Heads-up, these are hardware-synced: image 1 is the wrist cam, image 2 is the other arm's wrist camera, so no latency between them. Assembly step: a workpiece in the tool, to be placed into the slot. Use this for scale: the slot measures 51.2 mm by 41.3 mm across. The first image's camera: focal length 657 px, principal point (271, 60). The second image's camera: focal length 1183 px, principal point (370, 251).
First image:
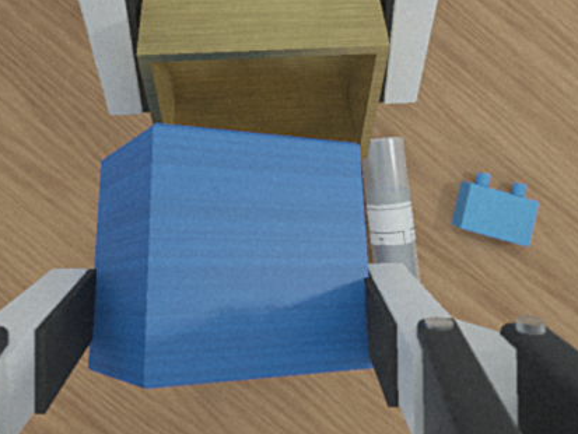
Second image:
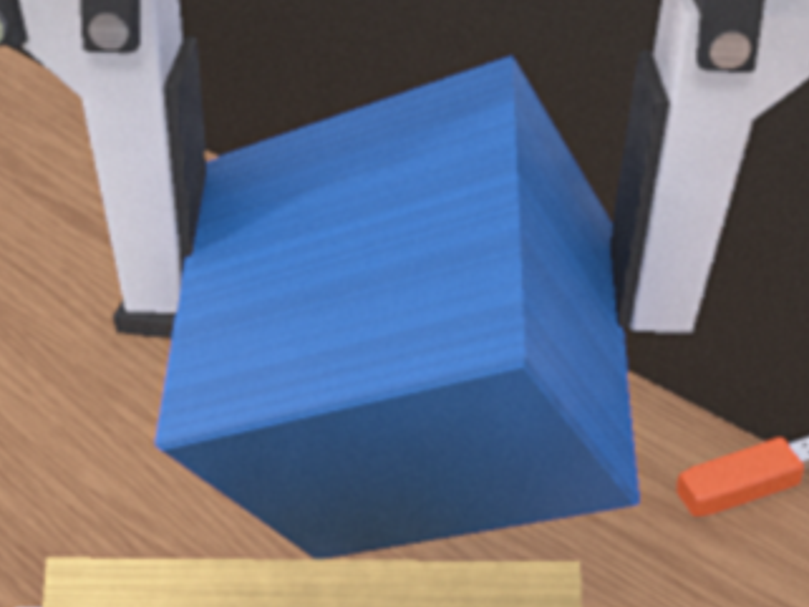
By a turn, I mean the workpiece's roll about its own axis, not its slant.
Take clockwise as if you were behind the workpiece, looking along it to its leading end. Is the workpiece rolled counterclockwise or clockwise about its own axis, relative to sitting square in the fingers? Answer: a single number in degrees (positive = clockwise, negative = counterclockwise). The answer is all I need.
28

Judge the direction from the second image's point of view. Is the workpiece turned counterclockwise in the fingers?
Yes
